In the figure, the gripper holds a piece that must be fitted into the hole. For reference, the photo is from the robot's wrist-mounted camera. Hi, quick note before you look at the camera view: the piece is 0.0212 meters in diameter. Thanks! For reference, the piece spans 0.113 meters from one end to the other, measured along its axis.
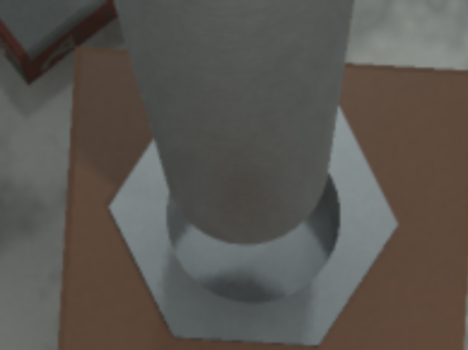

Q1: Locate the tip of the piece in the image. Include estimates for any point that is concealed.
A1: (246, 162)
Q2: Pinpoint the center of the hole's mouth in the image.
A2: (253, 215)
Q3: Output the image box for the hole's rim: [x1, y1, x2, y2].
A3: [166, 128, 340, 302]
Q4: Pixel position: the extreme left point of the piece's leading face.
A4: (164, 155)
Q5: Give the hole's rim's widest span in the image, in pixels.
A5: 174 px
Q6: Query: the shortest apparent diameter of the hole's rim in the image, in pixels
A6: 173 px
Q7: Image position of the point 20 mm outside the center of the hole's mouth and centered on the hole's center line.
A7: (257, 173)
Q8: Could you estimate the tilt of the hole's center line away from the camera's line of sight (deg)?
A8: 15 degrees
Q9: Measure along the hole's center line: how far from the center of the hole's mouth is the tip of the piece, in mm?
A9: 19 mm
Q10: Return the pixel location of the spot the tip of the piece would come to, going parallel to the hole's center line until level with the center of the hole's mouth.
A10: (243, 204)
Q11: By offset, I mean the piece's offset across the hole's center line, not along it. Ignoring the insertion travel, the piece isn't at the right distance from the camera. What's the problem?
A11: It's too far from the camera.
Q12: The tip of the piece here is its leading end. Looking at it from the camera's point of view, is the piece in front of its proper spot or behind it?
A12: behind
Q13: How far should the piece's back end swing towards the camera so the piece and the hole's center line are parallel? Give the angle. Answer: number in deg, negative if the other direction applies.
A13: -2
